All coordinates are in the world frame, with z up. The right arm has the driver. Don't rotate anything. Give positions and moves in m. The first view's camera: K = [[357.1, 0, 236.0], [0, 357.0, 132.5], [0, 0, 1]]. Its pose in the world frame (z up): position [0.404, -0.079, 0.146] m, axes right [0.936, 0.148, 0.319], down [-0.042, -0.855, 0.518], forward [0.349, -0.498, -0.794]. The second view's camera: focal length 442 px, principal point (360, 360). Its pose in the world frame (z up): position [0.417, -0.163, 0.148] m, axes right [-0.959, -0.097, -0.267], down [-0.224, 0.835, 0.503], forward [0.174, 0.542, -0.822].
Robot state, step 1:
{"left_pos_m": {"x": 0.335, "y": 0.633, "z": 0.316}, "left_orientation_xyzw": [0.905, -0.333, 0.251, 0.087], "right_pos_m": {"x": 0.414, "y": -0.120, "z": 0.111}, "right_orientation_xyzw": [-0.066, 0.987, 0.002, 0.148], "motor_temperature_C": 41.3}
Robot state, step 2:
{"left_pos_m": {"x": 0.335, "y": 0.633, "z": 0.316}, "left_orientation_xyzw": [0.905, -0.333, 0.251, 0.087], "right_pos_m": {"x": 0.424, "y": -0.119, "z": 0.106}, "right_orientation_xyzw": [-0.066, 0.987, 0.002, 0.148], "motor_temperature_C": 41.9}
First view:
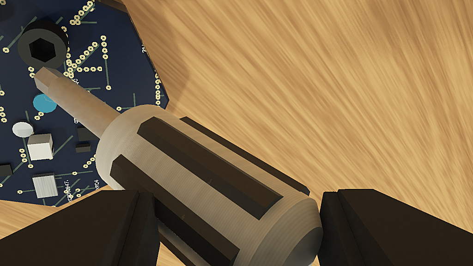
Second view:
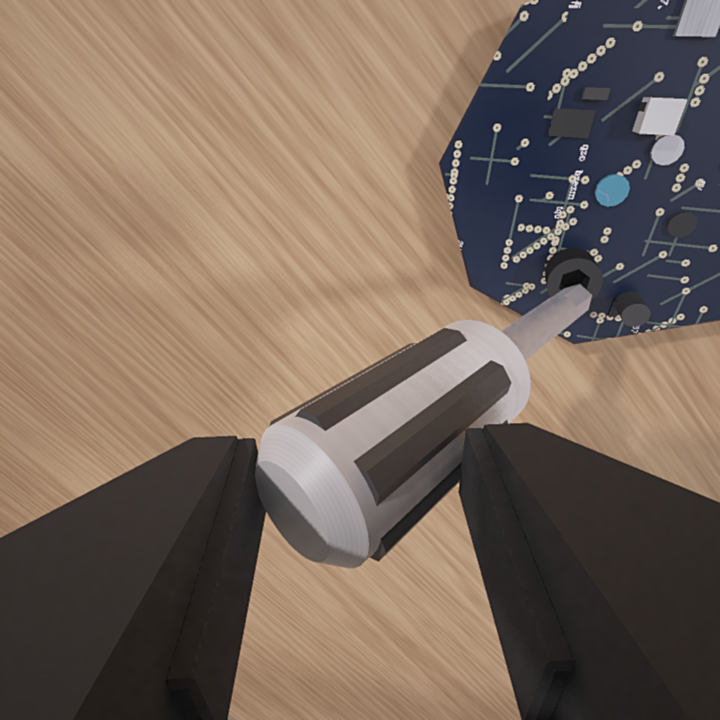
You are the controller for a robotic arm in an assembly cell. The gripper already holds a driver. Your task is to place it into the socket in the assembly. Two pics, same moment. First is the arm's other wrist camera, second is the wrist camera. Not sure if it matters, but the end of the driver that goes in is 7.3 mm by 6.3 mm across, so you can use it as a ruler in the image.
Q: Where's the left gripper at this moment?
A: {"x": 0.335, "y": 0.633, "z": 0.316}
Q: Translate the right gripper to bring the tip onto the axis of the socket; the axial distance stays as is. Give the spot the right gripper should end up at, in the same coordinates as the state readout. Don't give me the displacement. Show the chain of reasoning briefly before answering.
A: Now at {"x": 0.424, "y": -0.119, "z": 0.106}
Move by {"x": -0.002, "y": 0.002, "z": 0.000}
x: 0.424 - 0.002 = 0.422
y: -0.119 + 0.002 = -0.117
z: 0.106 + 0.000 = 0.106
=> {"x": 0.422, "y": -0.117, "z": 0.106}
